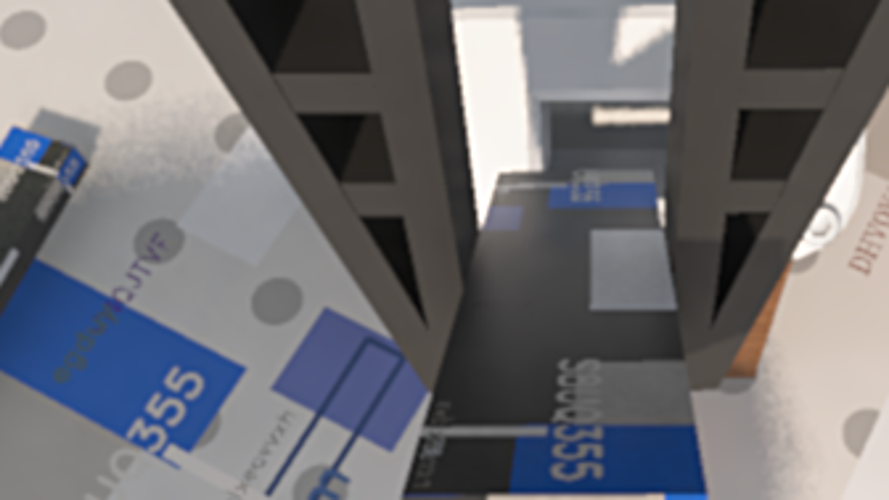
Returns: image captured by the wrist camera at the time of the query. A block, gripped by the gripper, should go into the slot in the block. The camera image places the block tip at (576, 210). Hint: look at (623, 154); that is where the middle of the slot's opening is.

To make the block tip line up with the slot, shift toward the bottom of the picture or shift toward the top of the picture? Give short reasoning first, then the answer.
Leading end at (576, 210), slot at (623, 154)
Gap along the axis ≈ 14.7 mm
Pushed straight in, it lands at (578, 176)
Its miss has a component of 22.1 px toward the bottom of the picture
Scale that way ≈ 7.96 px/mm
Offset = 22.1 / 7.96 = 2.8 mm
Answer: up
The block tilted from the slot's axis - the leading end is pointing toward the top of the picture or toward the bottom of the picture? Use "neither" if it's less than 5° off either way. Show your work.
Leading end at (576, 210)
50 mm back along its center line: (565, 401)
If it were straight, that would be at (563, 401)
The difference has a component of 0.1 px toward the top of the picture
At about 12.33 px/mm, that's 0.1 / 12.33 = 0.0 mm
Its back end leans asin(0.0 / 50) = 0° that way
Answer: neither
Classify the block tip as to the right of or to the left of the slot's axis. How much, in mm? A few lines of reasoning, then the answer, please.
Leading end at (576, 210), slot at (623, 154)
Gap along the axis ≈ 14.7 mm
Pushed straight in, it lands at (578, 176)
Its miss has a component of 44.9 px to the left
Scale that way ≈ 8.15 px/mm
Offset = 44.9 / 8.15 = 5.5 mm
Answer: left, 5.5 mm
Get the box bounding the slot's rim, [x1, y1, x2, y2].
[539, 102, 707, 204]
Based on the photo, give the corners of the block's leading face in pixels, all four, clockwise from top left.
(505, 175), (646, 174), (645, 243), (507, 244)
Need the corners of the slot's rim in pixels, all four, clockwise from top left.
(539, 103), (707, 102), (704, 203), (542, 204)
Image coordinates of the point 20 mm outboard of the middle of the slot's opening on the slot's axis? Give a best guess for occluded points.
(626, 199)
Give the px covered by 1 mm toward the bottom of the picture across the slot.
8.0
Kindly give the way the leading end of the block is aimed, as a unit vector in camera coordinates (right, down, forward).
[0.00, -0.37, 0.93]
